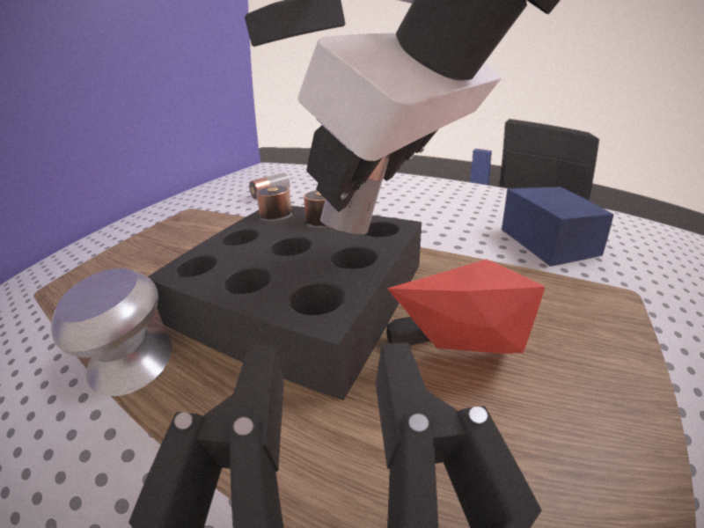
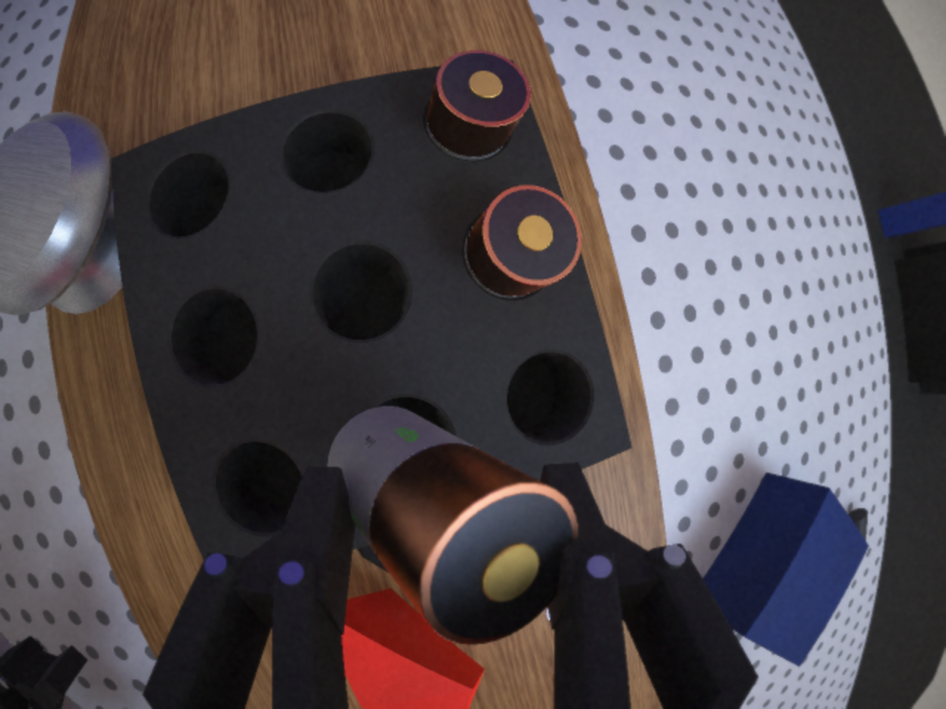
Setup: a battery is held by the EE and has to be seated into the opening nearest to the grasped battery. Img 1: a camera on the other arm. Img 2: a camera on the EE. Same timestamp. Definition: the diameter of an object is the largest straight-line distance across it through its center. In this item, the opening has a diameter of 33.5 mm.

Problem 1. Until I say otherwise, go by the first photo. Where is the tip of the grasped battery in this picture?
(343, 225)

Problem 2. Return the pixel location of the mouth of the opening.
(353, 256)

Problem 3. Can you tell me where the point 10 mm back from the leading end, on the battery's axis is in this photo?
(347, 211)

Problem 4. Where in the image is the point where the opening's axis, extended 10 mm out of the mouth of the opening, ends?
(353, 244)

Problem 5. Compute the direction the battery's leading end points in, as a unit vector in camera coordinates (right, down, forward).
[-0.27, 0.91, 0.32]

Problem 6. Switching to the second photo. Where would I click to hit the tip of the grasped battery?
(384, 462)

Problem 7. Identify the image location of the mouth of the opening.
(406, 445)

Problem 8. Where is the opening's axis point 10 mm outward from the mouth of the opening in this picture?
(408, 451)

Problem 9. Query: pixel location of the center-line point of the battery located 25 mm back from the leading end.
(420, 496)

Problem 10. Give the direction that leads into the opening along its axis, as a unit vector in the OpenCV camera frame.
[-0.23, 0.02, 0.97]

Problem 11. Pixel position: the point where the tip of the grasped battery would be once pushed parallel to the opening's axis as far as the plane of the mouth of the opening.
(382, 445)

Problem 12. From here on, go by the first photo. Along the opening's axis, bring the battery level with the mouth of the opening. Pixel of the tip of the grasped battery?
(345, 261)

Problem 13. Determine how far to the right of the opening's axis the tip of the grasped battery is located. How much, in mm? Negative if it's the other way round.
-5.8

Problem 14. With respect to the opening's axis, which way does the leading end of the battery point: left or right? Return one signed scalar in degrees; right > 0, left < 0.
-18

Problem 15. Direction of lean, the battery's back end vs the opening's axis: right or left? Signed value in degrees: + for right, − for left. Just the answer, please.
18

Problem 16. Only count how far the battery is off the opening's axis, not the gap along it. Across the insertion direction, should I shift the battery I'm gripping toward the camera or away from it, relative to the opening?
I should shift it away from the camera.

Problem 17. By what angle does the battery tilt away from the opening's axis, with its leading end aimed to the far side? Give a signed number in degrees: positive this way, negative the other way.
-9

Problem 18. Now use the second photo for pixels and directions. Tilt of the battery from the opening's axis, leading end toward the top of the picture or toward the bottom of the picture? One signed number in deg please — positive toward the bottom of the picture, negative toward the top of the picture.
-7

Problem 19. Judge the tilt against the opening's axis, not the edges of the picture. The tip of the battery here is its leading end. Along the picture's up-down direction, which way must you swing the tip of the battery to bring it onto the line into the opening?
Downward

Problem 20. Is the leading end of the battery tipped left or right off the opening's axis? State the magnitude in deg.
18 deg left

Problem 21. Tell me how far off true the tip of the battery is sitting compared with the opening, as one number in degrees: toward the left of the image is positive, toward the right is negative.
18°
